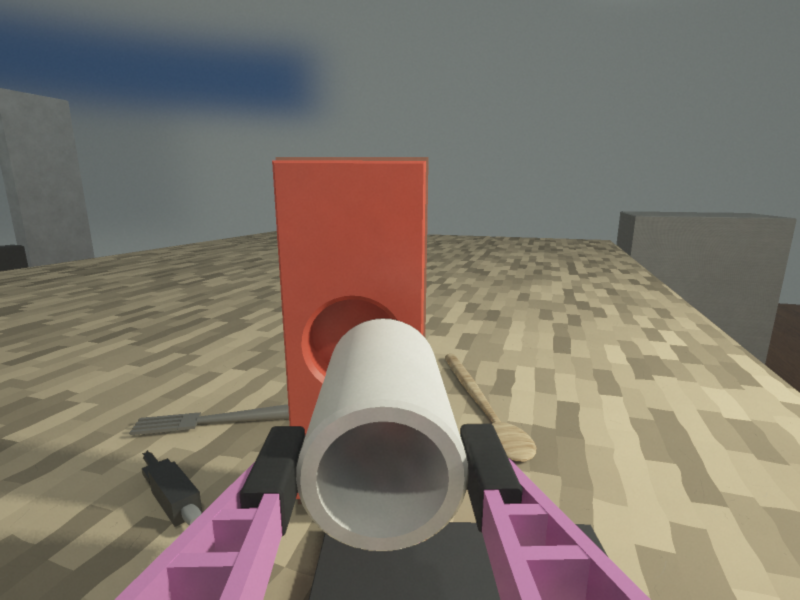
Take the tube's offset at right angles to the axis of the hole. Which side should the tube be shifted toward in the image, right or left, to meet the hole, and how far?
Left, 12.3 mm
